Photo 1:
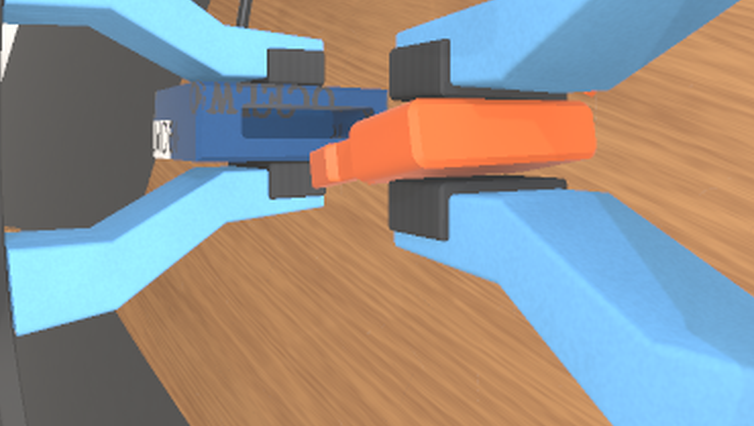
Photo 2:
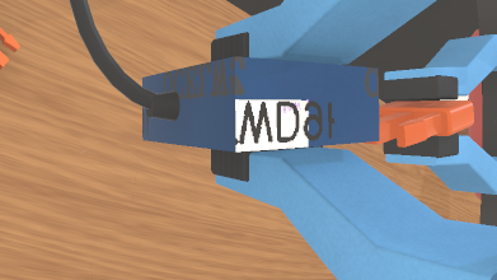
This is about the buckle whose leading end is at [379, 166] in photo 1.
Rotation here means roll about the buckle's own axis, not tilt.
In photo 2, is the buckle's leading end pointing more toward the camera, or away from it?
Toward
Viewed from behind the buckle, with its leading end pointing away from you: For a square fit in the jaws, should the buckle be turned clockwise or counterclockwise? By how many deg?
Clockwise, 2°
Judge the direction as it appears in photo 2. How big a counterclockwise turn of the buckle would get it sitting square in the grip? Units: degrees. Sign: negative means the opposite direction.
2
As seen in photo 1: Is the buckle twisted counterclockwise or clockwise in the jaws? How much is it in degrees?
Counterclockwise, 2°
